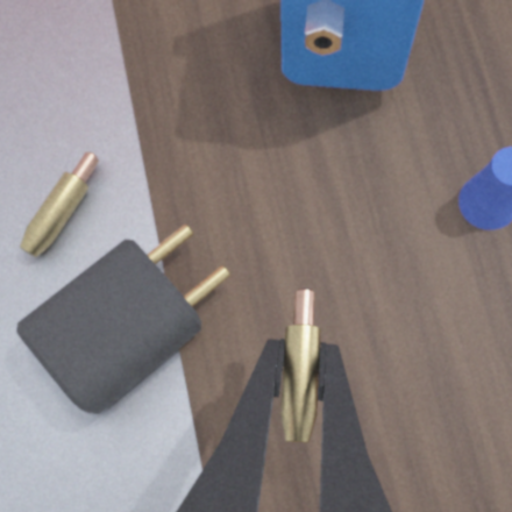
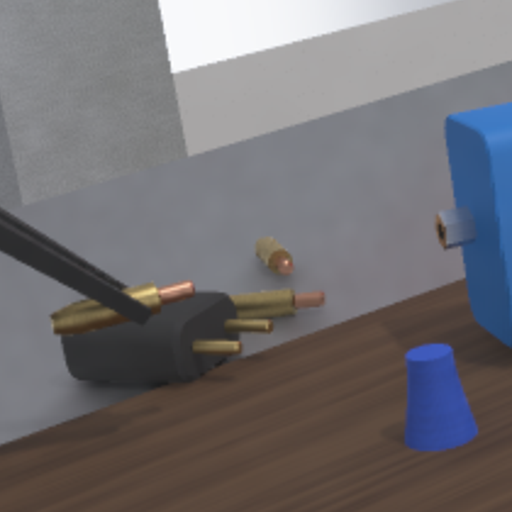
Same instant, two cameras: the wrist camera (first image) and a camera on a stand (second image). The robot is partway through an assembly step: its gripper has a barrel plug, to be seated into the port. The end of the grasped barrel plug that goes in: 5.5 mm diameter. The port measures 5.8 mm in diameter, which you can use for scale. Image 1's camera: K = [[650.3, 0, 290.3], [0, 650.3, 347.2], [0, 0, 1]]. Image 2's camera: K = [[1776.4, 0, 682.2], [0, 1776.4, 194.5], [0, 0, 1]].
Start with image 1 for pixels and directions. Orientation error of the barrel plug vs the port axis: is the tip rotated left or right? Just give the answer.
left
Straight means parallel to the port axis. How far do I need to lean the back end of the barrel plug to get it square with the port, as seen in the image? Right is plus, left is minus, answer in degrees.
-2°
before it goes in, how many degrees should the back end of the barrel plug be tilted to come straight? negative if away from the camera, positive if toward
+2°
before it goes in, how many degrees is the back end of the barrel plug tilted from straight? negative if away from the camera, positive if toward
-2°
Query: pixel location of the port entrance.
[323, 42]
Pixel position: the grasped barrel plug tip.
[305, 290]
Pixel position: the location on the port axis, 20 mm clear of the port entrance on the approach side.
[318, 101]
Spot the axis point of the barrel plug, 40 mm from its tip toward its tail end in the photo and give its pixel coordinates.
[297, 437]
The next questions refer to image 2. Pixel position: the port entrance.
[440, 231]
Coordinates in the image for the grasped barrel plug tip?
[193, 287]
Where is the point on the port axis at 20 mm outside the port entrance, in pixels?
[380, 245]
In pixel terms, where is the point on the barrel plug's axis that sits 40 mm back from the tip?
[56, 323]
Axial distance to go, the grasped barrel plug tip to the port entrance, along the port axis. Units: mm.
78.3 mm
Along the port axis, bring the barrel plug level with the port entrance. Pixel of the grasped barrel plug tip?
[441, 231]
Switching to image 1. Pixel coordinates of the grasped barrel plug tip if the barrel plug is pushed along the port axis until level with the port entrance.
[326, 42]
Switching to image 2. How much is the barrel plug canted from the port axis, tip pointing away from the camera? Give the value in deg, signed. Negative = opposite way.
1
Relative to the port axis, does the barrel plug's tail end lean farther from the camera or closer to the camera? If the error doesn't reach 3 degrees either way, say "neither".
neither
